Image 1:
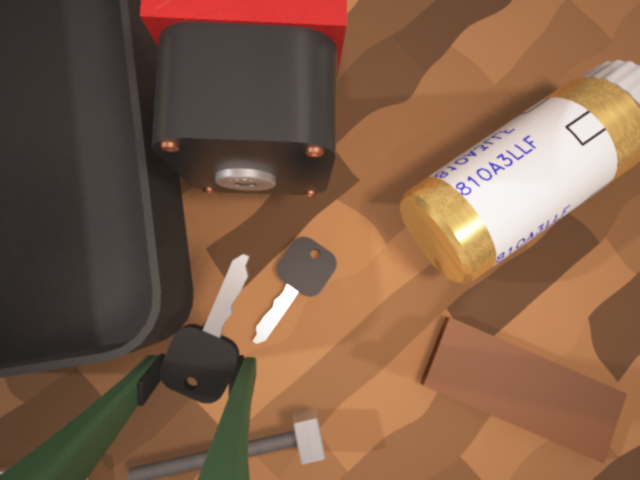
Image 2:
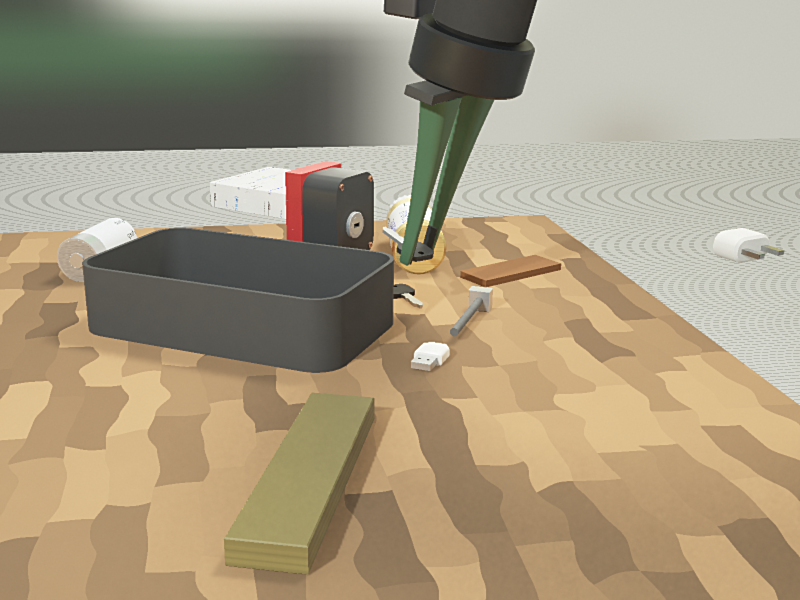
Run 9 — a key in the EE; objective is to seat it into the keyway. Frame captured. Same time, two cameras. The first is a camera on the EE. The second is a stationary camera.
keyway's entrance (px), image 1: (245, 184)
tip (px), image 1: (246, 255)
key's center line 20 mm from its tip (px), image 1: (220, 315)
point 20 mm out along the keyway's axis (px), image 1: (243, 250)
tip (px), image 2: (384, 228)
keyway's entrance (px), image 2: (356, 225)
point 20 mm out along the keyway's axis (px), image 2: (381, 229)
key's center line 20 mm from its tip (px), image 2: (400, 240)
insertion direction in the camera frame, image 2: [-0.85, -0.18, 0.49]
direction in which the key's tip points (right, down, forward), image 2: [-0.57, -0.46, 0.68]
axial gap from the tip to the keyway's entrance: 21.5 mm
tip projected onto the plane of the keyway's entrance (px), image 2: (357, 224)
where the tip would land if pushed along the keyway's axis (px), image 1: (249, 184)
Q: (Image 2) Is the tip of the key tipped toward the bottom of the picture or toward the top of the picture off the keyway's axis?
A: up
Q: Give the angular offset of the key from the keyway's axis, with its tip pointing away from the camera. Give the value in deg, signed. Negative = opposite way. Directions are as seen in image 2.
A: 18
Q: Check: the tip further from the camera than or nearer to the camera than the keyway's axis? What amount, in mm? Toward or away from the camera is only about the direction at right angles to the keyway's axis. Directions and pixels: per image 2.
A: 1.0 mm further
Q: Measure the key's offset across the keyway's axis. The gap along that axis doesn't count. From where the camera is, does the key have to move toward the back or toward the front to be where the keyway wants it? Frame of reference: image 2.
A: front
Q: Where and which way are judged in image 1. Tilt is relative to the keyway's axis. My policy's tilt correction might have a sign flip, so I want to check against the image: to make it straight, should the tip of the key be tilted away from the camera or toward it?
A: The tip should be tilted away from the camera.
